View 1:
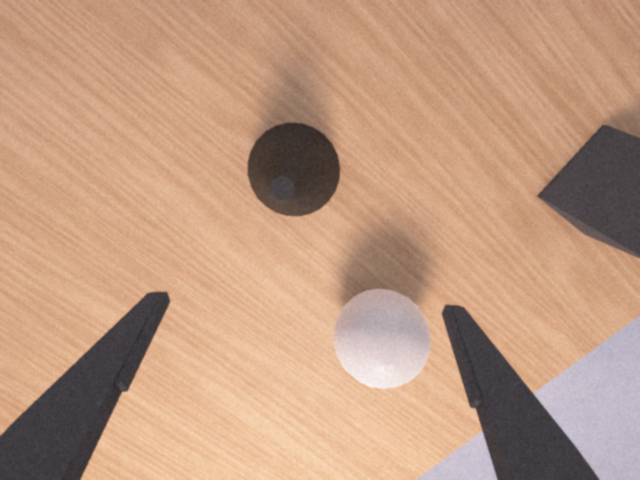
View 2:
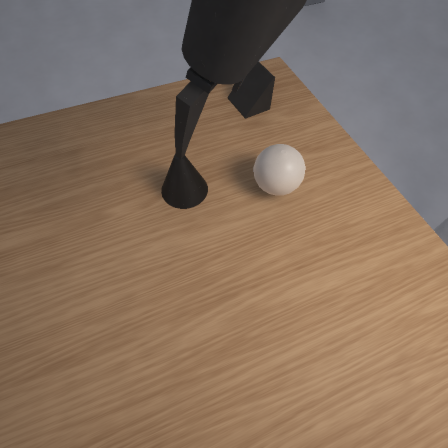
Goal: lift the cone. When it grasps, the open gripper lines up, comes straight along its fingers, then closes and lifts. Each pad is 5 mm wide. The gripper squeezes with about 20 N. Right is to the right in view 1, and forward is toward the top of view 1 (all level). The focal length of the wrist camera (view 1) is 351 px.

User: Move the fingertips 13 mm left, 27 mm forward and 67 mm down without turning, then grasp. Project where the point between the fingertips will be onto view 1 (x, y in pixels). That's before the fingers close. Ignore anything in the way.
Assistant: (286, 183)

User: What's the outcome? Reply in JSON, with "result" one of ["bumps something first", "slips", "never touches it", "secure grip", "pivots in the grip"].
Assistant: {"result": "secure grip"}
